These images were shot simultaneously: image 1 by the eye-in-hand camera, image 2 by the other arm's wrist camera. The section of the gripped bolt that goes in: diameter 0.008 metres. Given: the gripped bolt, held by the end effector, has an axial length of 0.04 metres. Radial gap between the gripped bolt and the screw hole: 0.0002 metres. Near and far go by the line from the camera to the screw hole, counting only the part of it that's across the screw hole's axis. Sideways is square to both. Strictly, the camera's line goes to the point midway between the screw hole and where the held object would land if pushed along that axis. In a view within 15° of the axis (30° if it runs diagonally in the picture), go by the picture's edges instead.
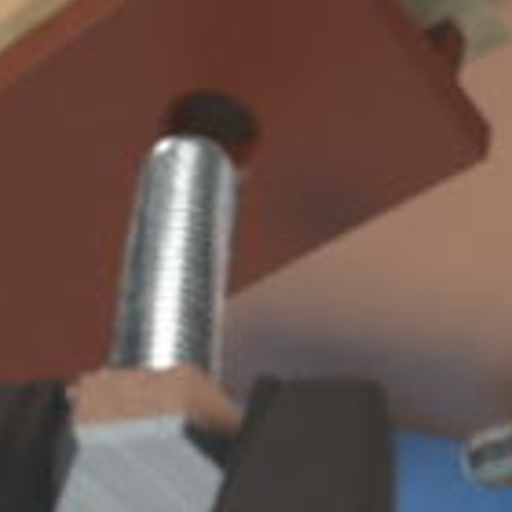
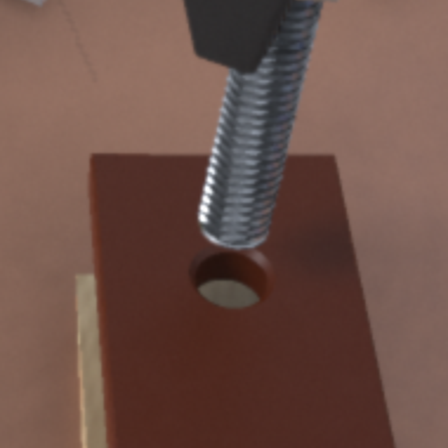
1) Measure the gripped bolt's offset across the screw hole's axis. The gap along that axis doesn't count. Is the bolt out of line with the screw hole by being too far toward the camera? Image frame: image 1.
Yes
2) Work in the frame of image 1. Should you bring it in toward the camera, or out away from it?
Out away from it
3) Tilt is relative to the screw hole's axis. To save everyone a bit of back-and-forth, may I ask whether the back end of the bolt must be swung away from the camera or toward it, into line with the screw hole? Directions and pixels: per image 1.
Away
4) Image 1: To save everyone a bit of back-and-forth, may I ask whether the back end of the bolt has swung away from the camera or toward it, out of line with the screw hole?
Toward
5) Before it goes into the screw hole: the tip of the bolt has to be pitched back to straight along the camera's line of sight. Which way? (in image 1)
Toward the lens
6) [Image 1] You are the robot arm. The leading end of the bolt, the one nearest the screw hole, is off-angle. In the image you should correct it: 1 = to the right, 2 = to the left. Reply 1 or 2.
1
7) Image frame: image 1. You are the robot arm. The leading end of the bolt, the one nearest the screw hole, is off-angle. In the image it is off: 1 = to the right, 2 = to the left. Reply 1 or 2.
2
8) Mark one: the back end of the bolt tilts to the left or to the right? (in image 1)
right
